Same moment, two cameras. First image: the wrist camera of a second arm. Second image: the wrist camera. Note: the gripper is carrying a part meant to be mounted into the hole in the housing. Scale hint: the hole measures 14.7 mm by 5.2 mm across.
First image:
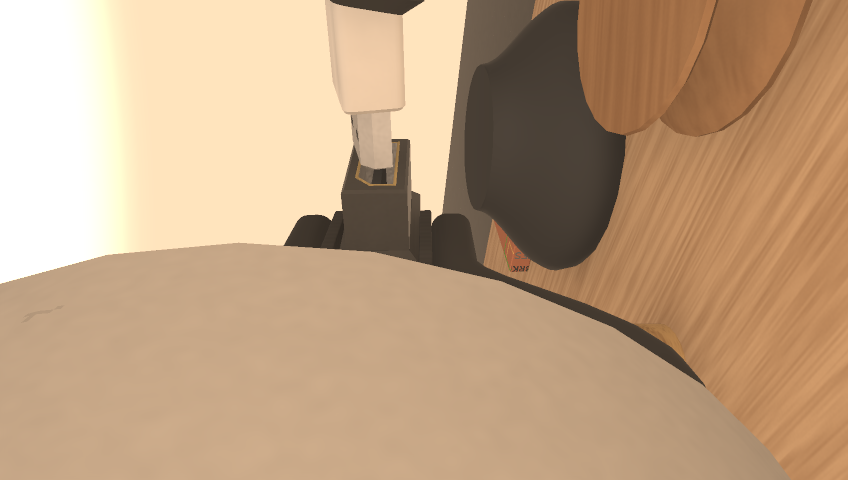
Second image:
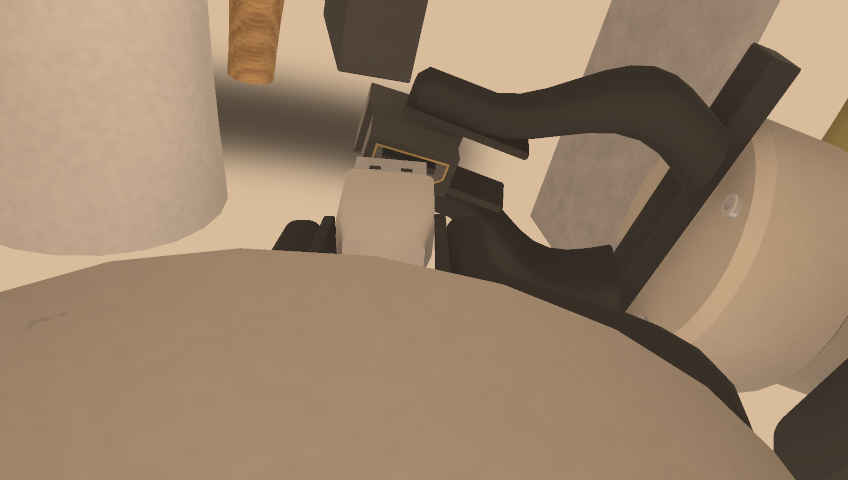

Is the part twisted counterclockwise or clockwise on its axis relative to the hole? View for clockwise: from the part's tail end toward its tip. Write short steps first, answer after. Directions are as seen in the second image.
Across its tip, its midline runs from (356, 165) to (425, 171)
Matched to the hole, that would run from (357, 158) to (423, 178)
So it's rolled about 13° counterclockwise
=> counterclockwise

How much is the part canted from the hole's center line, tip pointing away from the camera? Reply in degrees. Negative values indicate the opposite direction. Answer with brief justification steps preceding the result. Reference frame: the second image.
Tip at (391, 168)
20 mm back along its center line: (386, 223)
If it were straight, that would be at (387, 223)
The difference has a component of 0.5 px toward the camera
At about 4.72 px/mm, that's 0.5 / 4.72 = 0.1 mm
Its tail end leans asin(0.1 / 20) = 0° that way
=> 0

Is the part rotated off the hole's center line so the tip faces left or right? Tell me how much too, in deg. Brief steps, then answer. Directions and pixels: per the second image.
Tip at (391, 168)
20 mm back along its center line: (386, 223)
If it were straight, that would be at (387, 223)
The difference has a component of 1.6 px left
At about 5.72 px/mm, that's 1.6 / 5.72 = 0.3 mm
Its tail end leans asin(0.3 / 20) = 1° that way, so its tip points right
=> 1 degree right
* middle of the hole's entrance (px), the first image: (378, 162)
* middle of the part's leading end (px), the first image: (370, 152)
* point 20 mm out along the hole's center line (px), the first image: (370, 26)
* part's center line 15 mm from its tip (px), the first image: (364, 55)
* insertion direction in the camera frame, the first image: [0.01, 0.84, 0.54]
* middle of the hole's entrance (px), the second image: (408, 166)
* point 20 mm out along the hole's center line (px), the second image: (408, 221)
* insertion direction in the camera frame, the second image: [-0.02, -0.58, 0.81]
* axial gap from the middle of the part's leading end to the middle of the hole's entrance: 0.3 mm
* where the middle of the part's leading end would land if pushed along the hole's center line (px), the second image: (391, 168)
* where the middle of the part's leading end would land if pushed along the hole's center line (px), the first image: (370, 153)
